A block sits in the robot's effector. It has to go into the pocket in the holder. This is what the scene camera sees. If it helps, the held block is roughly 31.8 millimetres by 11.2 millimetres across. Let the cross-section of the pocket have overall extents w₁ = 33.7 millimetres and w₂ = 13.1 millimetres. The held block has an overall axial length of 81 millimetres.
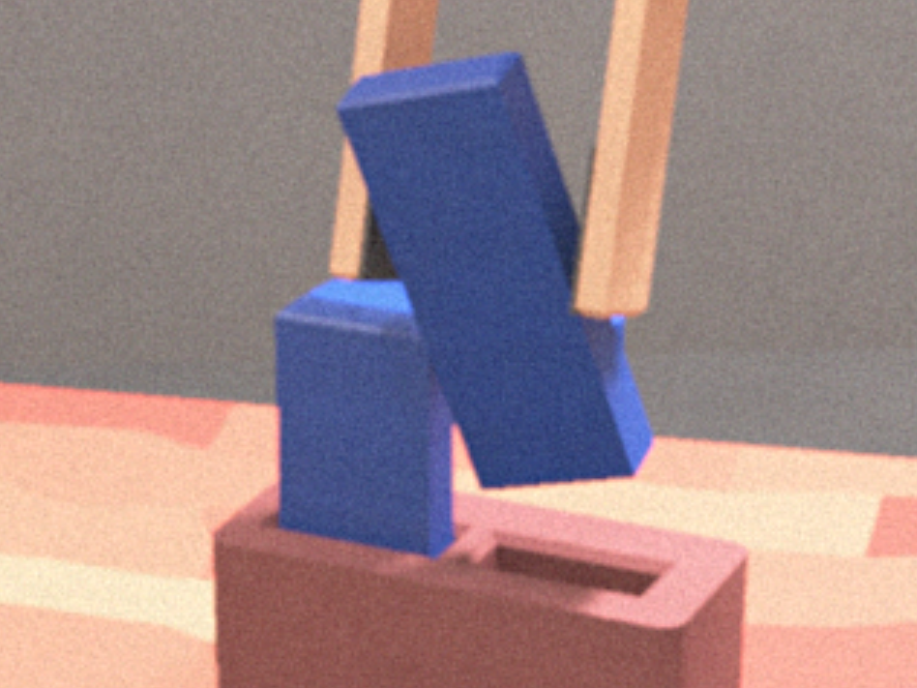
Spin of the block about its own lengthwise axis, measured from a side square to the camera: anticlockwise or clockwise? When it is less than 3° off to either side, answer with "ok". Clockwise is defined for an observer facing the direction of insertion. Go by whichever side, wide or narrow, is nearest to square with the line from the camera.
clockwise

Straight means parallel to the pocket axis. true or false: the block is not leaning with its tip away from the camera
false

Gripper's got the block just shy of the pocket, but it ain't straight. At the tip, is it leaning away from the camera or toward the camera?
Away

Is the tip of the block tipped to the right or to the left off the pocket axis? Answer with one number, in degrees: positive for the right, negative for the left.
19

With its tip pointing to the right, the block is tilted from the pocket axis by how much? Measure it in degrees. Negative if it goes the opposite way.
19

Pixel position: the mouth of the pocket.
(565, 562)

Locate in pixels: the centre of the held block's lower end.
(568, 471)

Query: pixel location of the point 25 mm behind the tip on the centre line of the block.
(526, 355)

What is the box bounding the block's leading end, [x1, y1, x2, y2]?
[487, 450, 650, 491]

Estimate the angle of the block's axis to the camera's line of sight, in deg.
62

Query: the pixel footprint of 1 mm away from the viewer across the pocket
2.2

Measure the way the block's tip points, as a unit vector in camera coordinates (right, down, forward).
[0.34, 0.79, 0.51]

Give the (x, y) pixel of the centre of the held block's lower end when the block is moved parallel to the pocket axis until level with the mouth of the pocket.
(566, 562)
